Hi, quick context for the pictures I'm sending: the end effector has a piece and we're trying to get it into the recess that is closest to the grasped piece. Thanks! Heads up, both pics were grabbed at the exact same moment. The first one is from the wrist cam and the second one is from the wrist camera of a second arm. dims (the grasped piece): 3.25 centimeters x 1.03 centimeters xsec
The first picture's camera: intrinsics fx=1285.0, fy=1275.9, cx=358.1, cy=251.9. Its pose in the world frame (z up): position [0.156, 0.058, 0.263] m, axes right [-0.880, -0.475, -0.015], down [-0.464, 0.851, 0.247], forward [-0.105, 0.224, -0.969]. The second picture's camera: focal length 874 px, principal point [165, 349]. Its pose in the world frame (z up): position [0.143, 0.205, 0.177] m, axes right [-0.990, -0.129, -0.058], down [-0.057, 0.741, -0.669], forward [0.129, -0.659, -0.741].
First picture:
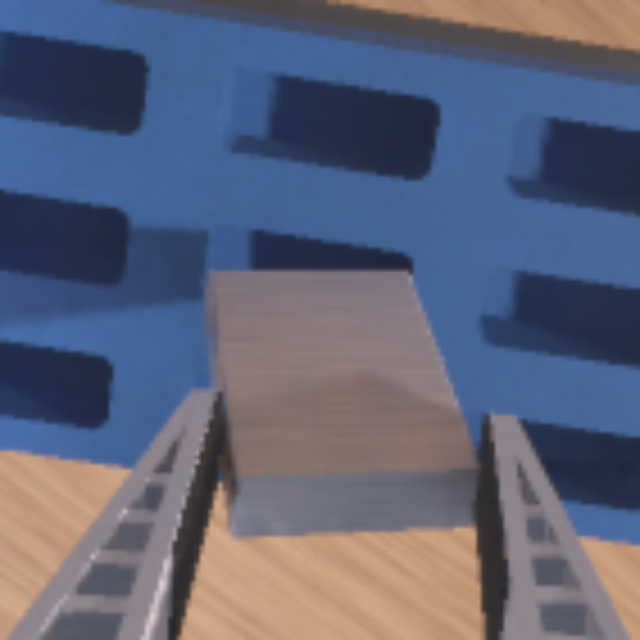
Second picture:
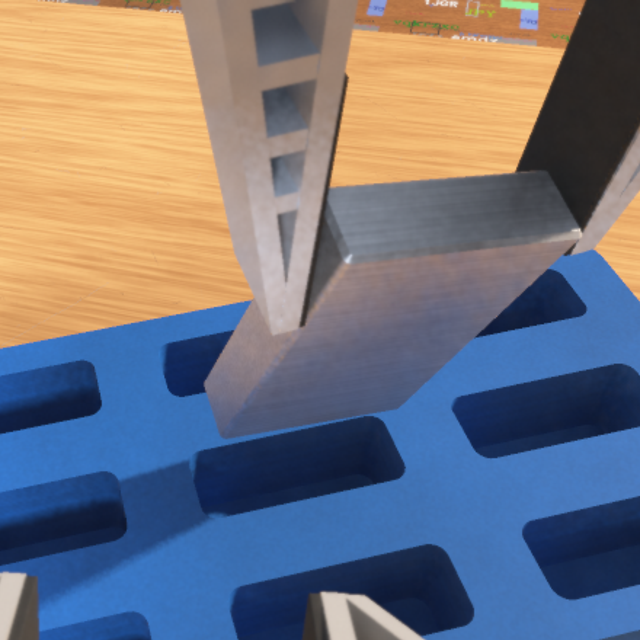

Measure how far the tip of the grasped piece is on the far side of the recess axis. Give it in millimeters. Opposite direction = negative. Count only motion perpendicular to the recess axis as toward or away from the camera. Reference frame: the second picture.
2.0

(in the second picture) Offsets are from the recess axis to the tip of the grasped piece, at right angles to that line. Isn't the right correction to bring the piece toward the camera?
Yes

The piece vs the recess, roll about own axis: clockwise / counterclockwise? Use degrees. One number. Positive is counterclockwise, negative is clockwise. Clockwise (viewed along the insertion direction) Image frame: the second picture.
5

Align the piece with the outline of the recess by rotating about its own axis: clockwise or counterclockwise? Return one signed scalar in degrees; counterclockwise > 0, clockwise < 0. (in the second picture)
-5

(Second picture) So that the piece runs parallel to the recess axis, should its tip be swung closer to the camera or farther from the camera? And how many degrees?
10 degrees closer

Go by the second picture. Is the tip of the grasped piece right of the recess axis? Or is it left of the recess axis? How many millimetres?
0.1 mm right

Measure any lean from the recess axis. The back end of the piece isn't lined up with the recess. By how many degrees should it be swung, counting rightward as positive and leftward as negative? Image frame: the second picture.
-18°

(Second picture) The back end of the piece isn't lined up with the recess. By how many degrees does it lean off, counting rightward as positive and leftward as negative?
+18°

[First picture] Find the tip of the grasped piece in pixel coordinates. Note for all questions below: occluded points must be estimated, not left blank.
[306, 295]

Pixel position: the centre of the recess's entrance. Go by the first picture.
[305, 277]

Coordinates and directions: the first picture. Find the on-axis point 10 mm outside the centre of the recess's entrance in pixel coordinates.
[302, 293]

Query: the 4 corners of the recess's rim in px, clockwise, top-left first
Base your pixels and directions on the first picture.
[206, 221], [416, 254], [402, 332], [195, 300]

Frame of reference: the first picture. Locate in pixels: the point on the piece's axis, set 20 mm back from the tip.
[324, 369]

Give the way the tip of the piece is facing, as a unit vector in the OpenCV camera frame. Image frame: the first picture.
[-0.17, -0.52, 0.84]

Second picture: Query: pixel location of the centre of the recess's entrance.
[296, 464]

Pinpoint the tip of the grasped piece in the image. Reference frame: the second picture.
[302, 396]

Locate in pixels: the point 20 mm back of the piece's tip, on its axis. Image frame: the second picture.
[352, 336]

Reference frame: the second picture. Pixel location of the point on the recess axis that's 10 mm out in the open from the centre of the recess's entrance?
[299, 430]

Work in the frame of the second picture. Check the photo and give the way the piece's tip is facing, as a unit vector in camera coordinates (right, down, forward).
[-0.22, 0.48, 0.85]

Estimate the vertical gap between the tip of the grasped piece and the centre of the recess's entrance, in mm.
16.6

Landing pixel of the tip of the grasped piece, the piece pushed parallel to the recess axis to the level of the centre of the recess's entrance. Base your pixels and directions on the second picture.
[297, 455]

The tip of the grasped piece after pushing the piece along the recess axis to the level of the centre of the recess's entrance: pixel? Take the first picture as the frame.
[311, 268]

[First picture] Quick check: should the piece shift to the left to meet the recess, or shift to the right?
It should shift to the left.
